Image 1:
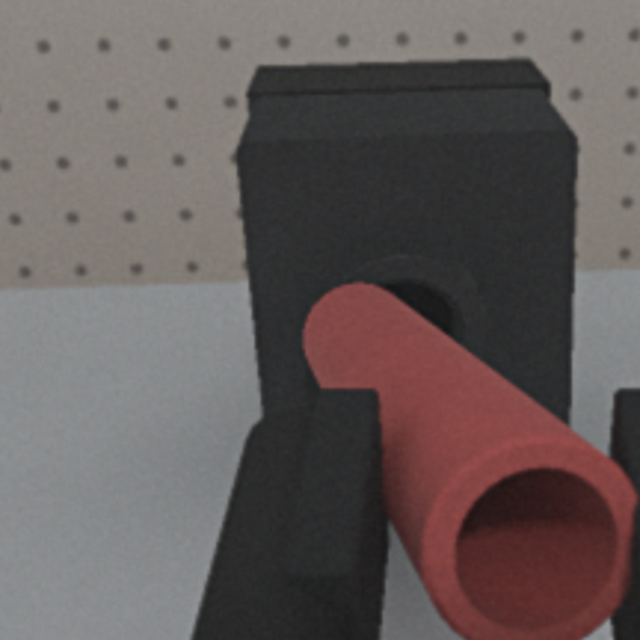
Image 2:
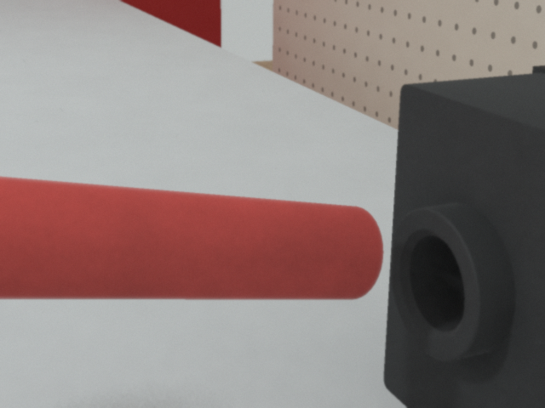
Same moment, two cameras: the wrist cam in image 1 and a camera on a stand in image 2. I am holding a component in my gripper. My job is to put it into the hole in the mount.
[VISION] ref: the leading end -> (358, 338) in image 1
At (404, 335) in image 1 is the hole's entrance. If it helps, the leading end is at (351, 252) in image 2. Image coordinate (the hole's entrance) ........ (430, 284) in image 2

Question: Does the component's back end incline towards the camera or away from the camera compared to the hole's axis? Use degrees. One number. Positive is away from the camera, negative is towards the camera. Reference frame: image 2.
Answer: -14
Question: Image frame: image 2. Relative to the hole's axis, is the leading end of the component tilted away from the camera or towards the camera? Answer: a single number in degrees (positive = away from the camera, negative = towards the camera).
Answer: 14
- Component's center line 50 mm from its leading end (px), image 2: (165, 244)
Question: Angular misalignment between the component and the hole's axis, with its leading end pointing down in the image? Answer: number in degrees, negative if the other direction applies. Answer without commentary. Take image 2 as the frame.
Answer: 9
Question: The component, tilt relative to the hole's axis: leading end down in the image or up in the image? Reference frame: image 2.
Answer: Down
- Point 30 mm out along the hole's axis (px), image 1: (411, 397)
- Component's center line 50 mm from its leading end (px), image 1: (402, 389)
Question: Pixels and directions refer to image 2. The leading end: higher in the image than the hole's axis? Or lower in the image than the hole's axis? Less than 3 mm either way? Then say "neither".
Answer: Higher
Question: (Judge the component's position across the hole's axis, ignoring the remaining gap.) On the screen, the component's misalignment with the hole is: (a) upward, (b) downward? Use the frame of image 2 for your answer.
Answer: (a) upward
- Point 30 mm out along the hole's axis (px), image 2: (318, 306)
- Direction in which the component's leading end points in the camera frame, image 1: [-0.25, -0.16, 0.96]
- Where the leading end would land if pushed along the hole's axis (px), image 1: (358, 306)
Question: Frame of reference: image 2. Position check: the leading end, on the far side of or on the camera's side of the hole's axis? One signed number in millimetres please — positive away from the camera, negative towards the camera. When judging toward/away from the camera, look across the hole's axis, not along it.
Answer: 5.4
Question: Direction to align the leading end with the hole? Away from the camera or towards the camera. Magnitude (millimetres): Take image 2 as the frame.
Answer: Towards, 5.4 mm
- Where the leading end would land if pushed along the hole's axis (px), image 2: (409, 242)
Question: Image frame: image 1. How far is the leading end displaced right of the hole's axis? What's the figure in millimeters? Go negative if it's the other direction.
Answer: -9.6
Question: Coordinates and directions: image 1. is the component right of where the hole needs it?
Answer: no
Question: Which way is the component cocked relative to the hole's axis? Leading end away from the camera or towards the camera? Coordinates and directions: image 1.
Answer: Away
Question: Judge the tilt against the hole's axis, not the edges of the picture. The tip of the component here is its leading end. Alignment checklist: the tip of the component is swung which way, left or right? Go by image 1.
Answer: left
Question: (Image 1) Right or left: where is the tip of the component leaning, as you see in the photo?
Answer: left
